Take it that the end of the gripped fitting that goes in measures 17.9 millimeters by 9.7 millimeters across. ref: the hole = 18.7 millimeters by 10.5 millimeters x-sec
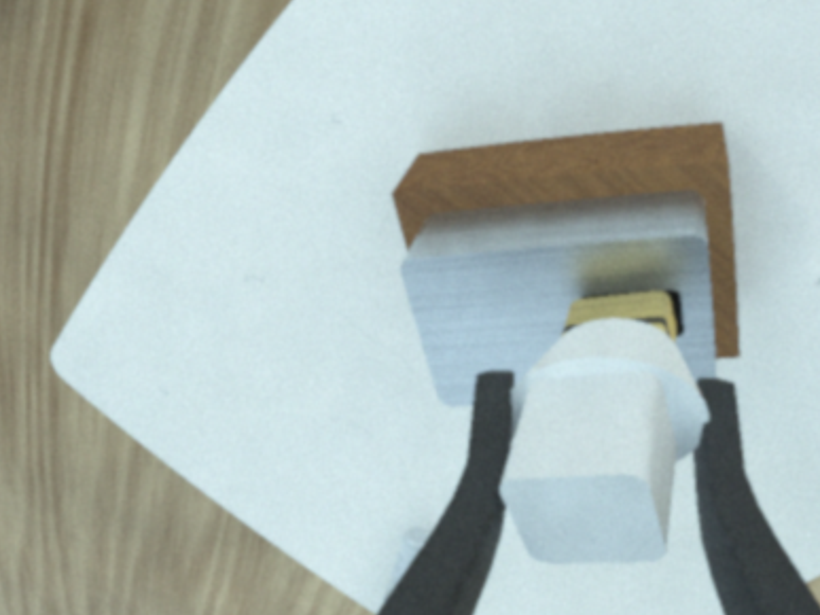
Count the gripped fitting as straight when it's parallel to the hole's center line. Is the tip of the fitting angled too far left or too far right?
Too far right

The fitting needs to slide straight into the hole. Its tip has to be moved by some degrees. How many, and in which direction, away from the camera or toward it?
4.5 degrees, away from the camera.

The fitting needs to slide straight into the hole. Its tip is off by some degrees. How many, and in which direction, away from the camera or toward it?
4.5 degrees, toward the camera.

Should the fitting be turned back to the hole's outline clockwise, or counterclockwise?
clockwise

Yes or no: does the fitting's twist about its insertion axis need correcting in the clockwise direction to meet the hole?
Yes

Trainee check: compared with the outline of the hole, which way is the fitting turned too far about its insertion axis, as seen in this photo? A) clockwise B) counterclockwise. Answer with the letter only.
B

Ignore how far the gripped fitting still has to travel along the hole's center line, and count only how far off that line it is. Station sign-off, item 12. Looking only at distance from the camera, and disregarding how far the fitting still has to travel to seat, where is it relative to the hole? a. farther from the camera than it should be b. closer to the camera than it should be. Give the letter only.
b

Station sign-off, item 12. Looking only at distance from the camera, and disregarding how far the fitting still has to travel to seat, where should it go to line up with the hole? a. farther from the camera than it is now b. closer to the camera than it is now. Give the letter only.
a

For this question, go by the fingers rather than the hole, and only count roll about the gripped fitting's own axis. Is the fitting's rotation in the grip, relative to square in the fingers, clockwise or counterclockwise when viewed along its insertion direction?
Counterclockwise

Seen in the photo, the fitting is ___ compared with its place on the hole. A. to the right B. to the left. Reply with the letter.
B
